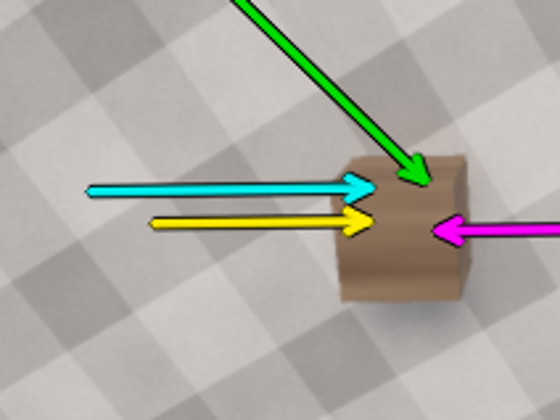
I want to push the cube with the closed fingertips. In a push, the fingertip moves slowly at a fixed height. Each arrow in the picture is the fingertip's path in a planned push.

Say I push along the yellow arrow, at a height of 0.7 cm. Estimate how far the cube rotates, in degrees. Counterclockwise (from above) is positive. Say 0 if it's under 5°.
0
